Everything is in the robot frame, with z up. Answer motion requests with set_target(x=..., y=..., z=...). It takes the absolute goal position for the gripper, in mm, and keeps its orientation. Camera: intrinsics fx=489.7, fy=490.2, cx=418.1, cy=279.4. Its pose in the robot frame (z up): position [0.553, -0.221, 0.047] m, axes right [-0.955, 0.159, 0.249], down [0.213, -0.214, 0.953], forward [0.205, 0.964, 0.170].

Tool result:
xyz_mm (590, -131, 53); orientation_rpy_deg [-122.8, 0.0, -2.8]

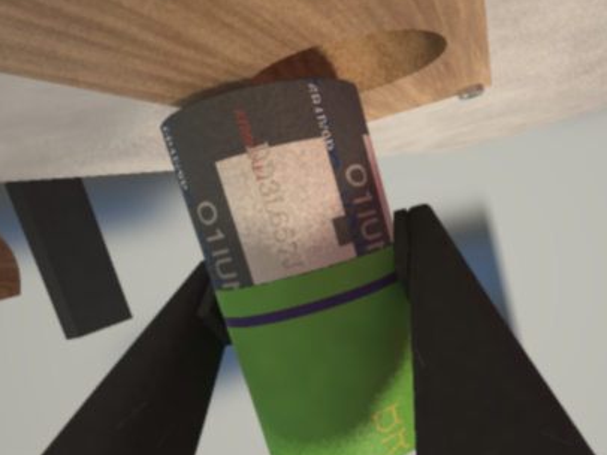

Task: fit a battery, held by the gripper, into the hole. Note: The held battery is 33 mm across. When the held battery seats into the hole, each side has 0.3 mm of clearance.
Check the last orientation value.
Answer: [-122.8, 0.0, -2.8]
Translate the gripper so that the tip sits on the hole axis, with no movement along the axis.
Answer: set_target(x=574, y=-131, z=53)
